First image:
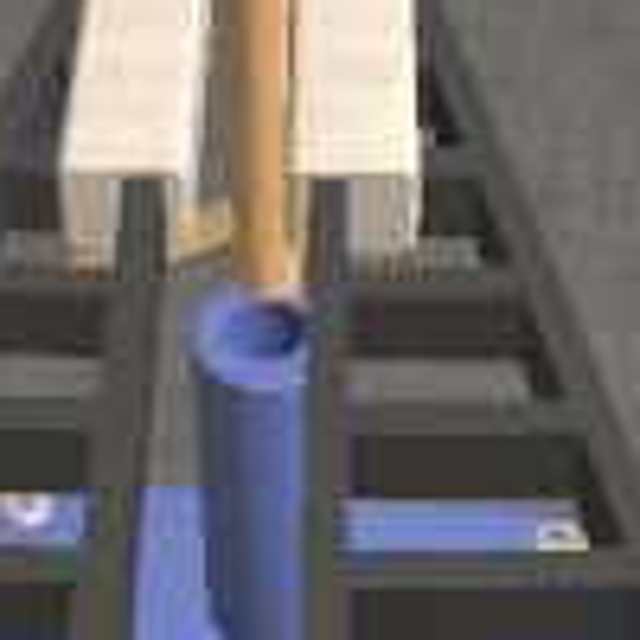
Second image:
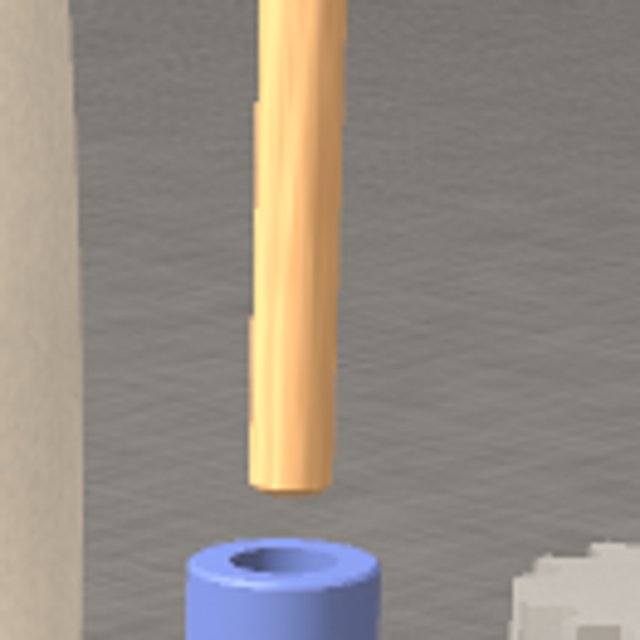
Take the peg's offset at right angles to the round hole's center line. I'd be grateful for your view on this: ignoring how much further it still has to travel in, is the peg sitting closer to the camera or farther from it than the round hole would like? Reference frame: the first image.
farther
